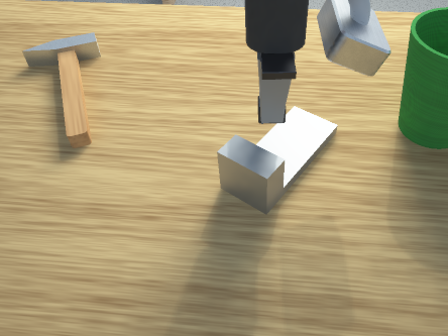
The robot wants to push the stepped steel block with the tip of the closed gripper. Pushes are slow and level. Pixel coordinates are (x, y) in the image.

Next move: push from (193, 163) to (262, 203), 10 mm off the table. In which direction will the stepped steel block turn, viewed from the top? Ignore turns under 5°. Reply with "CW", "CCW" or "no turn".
CCW
